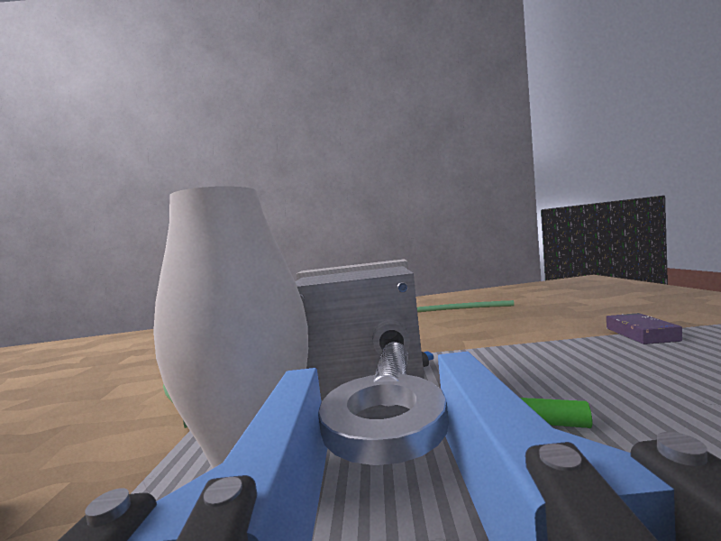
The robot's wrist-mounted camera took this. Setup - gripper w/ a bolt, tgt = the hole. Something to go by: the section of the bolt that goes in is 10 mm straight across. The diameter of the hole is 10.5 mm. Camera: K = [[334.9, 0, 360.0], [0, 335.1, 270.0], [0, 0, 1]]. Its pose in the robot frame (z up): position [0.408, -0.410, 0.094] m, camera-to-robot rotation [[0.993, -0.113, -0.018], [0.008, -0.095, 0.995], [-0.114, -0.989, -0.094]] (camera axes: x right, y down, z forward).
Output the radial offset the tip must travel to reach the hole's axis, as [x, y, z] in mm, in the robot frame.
[-0.1, 0.0, 0.0]
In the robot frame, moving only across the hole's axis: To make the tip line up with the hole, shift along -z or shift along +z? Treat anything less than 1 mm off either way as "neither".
neither
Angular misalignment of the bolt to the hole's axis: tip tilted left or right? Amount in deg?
10° right
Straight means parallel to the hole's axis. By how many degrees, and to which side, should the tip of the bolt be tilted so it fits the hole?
10° to the left
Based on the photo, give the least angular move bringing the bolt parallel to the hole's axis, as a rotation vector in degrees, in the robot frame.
[0, 0, 10]
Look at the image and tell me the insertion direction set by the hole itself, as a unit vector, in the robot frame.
[0.00, 1.00, 0.00]
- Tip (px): [395, 354]
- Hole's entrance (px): [391, 341]
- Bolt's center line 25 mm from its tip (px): [388, 383]
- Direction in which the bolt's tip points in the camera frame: [0.18, -0.12, 0.98]
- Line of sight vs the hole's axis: 18°
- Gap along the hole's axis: 0.0150 m
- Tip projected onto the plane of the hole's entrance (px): [391, 341]
